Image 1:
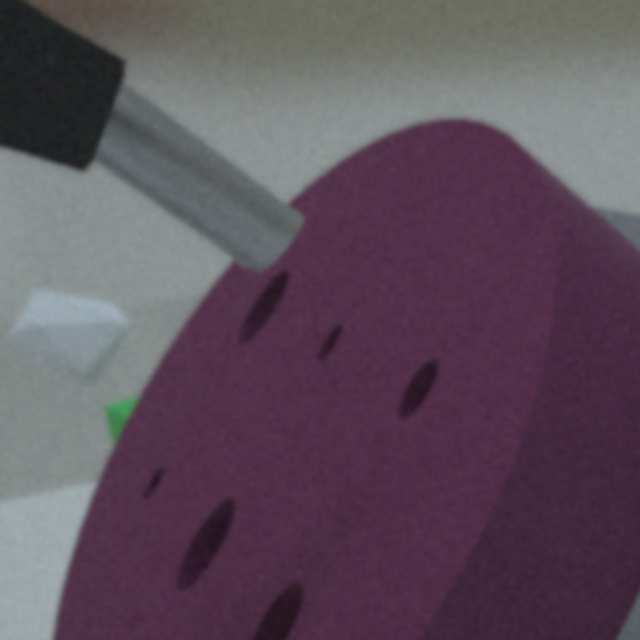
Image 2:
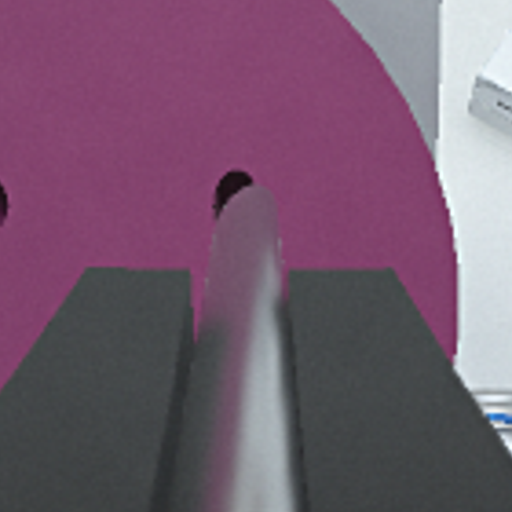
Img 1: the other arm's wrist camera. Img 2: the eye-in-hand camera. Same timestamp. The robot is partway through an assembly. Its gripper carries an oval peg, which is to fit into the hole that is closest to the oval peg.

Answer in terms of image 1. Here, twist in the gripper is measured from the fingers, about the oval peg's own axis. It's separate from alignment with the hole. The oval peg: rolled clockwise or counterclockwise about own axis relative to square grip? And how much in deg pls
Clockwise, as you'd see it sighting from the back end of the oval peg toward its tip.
clockwise, 21 degrees

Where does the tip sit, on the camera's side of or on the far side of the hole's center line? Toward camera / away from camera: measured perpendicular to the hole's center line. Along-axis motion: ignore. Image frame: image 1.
camera's side

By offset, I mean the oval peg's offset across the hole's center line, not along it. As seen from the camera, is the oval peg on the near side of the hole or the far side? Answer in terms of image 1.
near

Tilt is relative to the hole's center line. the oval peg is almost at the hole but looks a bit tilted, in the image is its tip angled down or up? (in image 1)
its tip is angled down.

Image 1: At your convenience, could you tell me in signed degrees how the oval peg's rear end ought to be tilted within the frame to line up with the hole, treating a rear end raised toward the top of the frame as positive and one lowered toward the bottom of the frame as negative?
-3°

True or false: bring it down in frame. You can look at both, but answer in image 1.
True

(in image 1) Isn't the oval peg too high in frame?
Yes

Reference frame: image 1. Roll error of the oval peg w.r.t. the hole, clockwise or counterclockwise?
clockwise

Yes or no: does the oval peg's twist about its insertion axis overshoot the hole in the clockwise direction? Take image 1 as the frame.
Yes
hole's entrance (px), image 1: [418, 389]
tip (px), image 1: [278, 244]
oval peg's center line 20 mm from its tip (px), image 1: [138, 144]
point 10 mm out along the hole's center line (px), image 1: [364, 356]
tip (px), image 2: [244, 231]
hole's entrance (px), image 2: [236, 207]
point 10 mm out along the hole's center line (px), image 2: [235, 231]
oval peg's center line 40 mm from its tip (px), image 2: [235, 431]
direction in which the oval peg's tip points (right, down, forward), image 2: [0.00, -0.06, 1.00]
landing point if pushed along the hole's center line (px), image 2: [245, 159]
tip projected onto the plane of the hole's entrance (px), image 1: [444, 353]

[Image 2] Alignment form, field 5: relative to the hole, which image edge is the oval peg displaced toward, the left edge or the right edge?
Right edge

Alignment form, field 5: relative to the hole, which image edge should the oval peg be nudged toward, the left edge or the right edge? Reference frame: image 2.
Left edge

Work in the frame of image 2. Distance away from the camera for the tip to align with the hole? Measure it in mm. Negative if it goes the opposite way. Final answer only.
6.4

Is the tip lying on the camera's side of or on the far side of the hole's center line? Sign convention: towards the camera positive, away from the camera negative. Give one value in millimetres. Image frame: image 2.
6.4
